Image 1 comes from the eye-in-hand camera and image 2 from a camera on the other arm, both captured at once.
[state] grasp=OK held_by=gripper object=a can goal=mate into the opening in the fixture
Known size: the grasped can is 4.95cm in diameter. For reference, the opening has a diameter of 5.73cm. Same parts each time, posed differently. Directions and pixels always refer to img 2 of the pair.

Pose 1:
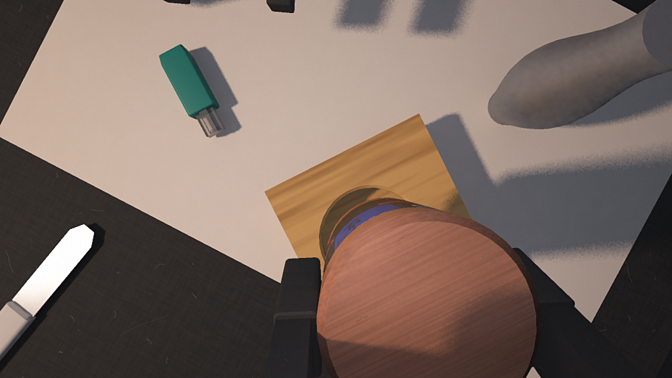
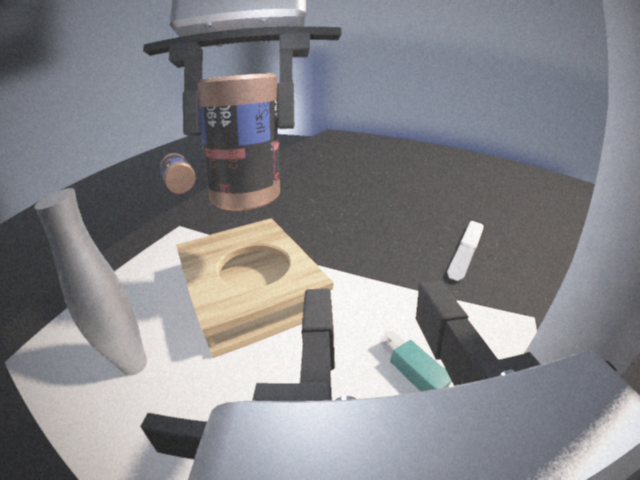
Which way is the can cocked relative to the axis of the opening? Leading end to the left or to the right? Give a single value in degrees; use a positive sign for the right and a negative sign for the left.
-0.3
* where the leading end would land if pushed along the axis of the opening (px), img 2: [253, 263]
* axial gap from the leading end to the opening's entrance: 58.2 mm

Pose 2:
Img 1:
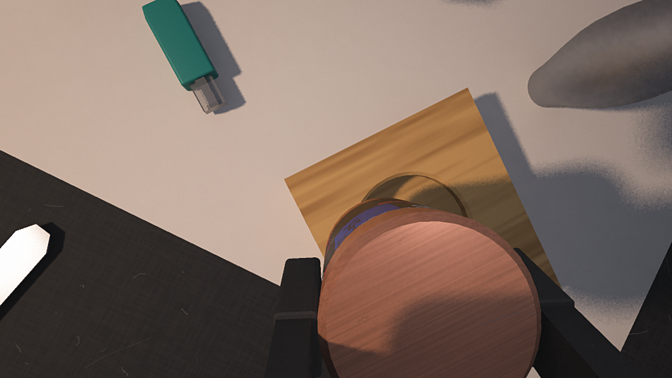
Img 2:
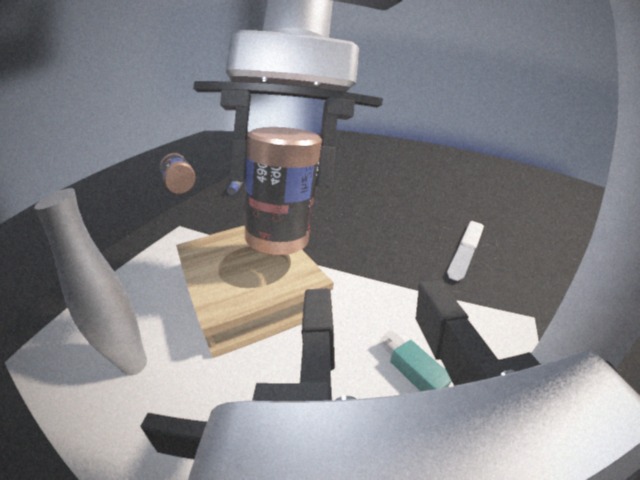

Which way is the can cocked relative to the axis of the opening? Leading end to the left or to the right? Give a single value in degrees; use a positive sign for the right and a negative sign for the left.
-6.9
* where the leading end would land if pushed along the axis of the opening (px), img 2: [277, 258]
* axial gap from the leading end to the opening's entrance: 18.5 mm

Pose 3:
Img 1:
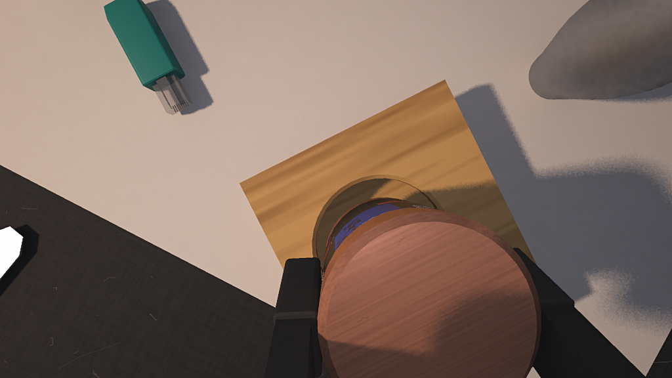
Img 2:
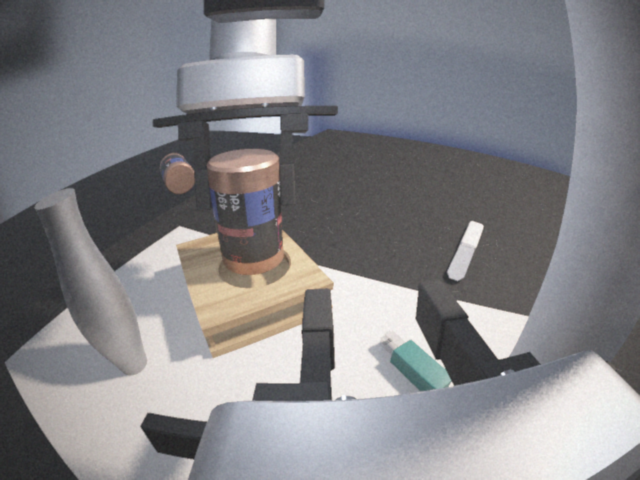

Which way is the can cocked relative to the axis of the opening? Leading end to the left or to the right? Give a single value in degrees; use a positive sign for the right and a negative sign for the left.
0.0
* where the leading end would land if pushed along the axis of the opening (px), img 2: [253, 260]
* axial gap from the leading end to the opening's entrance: 2.8 mm
